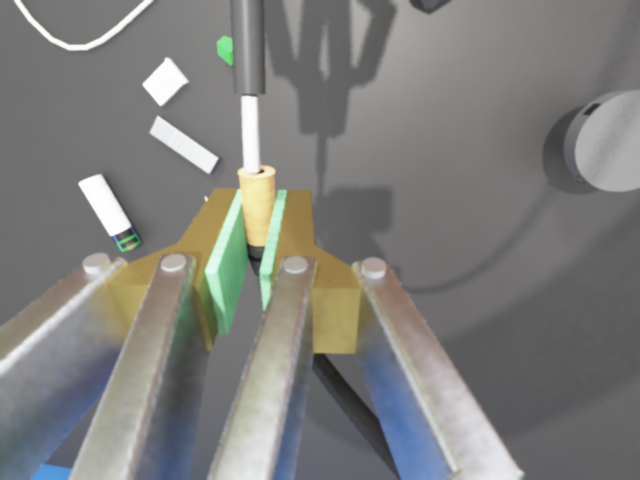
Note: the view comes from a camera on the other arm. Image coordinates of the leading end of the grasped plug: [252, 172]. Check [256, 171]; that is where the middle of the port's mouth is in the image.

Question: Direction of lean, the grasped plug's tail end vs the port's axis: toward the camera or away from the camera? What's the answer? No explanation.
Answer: away
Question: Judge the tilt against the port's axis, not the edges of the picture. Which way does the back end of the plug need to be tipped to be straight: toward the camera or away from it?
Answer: The back end needs to be tipped toward the camera.
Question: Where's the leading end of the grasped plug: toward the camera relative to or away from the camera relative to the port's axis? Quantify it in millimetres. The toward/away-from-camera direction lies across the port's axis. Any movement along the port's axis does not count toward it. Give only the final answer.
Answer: toward, 1.8 mm
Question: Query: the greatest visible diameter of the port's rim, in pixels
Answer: 18 px
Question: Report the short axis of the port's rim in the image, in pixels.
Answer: 6 px
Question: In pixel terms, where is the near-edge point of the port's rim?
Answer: [256, 174]
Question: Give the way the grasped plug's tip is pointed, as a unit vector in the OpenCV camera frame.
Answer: [-0.03, 0.94, 0.35]
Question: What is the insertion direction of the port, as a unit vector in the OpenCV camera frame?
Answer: [-0.01, 0.87, 0.50]
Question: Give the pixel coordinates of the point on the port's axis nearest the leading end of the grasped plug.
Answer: [256, 170]
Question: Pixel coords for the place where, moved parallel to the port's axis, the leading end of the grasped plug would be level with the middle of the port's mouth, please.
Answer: [252, 174]
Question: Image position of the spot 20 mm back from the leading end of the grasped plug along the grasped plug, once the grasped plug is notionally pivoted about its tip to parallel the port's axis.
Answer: [244, 85]
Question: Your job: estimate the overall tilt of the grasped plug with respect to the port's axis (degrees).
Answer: 9°
